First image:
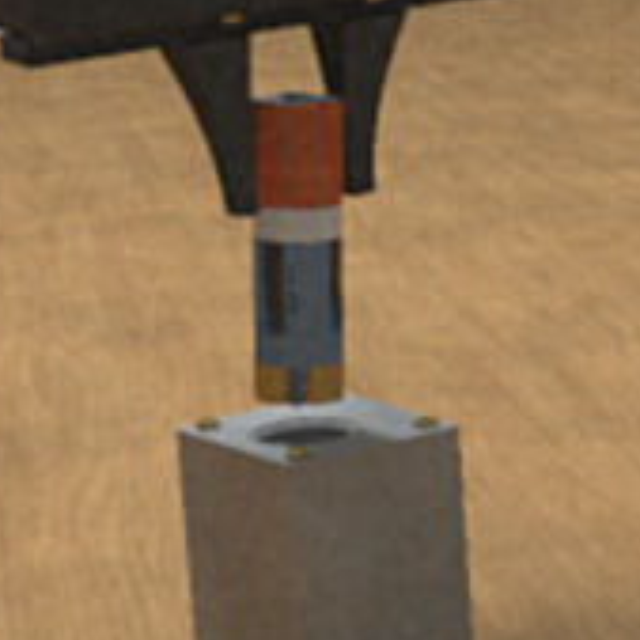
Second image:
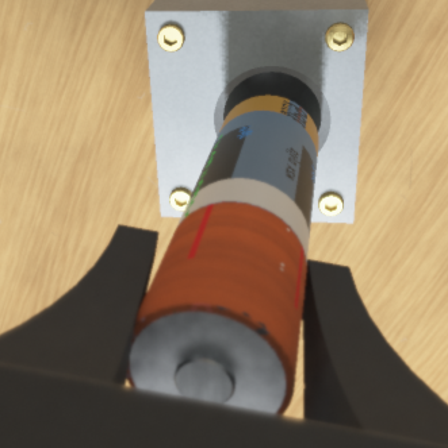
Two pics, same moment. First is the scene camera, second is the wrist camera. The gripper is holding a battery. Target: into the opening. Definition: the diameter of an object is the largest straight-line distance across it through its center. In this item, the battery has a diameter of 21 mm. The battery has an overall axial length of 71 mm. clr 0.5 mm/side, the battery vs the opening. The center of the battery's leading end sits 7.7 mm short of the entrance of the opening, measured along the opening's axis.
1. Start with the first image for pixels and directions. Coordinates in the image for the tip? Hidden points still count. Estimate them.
(299,397)

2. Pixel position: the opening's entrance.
(303,430)

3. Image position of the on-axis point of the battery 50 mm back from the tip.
(297,185)

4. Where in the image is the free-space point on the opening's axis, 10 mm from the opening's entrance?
(300,388)

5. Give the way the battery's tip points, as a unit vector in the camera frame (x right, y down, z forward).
[-0.01, 0.99, 0.17]

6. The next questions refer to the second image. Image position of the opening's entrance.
(271,121)

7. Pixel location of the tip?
(269,141)

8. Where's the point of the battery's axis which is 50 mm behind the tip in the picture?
(232,278)

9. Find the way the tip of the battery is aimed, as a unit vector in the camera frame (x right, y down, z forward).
[0.21, -0.43, 0.88]

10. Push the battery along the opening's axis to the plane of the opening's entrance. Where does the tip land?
(270,126)

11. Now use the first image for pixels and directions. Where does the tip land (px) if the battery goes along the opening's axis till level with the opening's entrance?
(301,429)

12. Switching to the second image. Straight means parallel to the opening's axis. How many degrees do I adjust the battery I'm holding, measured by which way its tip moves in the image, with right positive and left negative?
-4°

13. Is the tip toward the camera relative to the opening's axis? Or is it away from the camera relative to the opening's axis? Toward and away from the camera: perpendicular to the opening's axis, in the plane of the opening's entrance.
Away

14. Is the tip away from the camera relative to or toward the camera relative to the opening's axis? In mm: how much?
Away, 1.3 mm

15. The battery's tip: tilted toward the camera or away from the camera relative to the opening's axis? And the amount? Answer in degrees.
Away, 1°
